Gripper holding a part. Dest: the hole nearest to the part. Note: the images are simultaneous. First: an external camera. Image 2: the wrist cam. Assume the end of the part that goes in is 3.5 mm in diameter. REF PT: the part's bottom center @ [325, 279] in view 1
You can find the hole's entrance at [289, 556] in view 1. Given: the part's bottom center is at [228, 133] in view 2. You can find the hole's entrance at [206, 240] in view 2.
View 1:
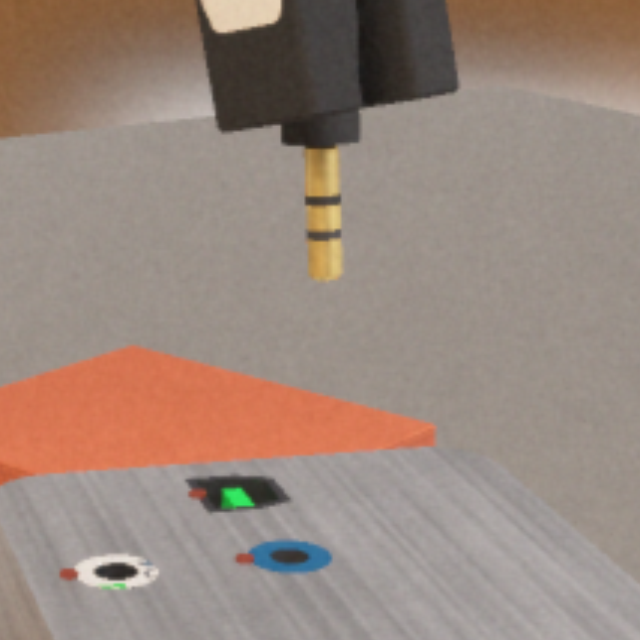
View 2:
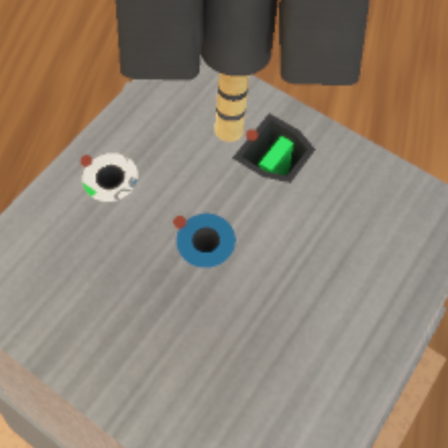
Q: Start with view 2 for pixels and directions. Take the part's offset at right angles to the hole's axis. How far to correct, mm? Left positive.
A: 3.1 mm
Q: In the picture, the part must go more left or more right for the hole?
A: More left
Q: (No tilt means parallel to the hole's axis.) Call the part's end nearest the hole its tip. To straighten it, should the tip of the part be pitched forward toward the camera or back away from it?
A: The tip should be pitched back away from the camera.
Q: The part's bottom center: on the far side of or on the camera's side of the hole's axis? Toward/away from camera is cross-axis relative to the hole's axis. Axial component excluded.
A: camera's side
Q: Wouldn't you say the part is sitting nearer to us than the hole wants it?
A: Yes
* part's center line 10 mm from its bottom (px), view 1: [322, 181]
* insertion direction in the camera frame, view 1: [-0.04, 0.96, 0.29]
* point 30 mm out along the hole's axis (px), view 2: [203, 127]
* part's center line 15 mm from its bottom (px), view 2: [236, 44]
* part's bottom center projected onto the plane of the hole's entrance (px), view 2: [227, 245]
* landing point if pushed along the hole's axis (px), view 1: [314, 550]
